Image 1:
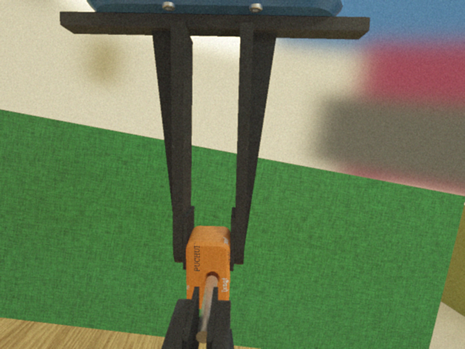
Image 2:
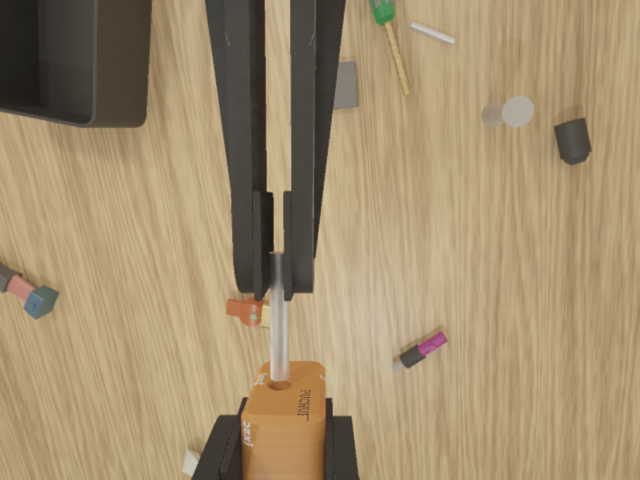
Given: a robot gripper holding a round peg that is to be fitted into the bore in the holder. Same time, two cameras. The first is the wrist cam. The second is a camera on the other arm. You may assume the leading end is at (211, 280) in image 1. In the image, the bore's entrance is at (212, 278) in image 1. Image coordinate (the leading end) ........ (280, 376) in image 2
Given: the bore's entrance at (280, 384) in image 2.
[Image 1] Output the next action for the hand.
It's lined up and straight, so push it straight in.
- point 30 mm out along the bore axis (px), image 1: (204, 329)
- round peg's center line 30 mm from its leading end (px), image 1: (203, 334)
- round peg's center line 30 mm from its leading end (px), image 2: (279, 257)
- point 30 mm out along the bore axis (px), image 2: (279, 265)
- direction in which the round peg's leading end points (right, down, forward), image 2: [0.00, 0.99, 0.10]
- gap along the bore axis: 2 mm
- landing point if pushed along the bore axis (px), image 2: (280, 384)
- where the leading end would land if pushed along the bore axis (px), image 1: (212, 278)
